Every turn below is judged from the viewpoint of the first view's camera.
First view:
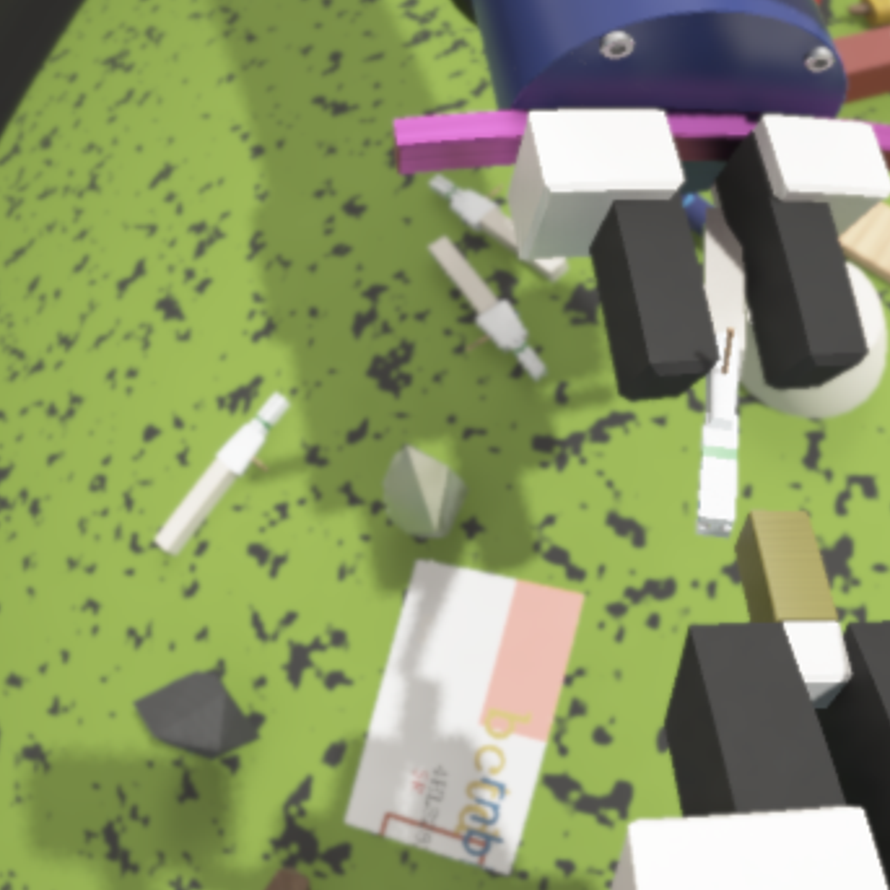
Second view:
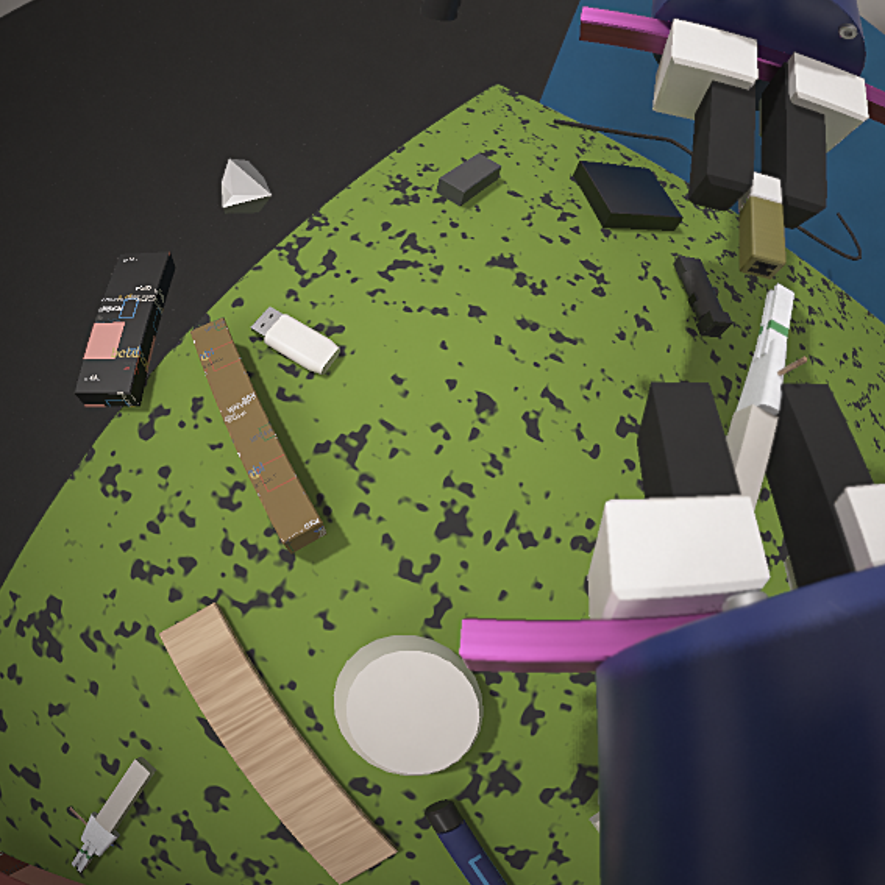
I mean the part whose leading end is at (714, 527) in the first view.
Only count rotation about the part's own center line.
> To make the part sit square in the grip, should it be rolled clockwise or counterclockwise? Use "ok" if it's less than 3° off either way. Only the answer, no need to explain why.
clockwise
